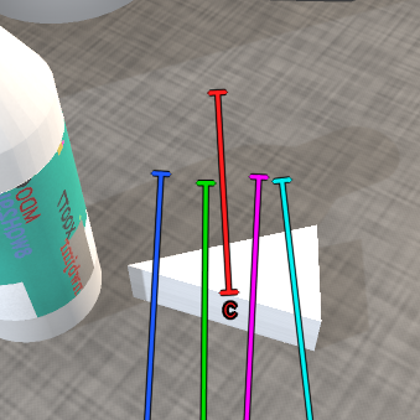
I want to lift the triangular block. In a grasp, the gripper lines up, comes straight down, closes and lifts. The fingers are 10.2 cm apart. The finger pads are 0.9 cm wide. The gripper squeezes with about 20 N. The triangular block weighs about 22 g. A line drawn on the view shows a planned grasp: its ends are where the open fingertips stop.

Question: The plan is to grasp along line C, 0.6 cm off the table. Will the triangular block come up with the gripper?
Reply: No.
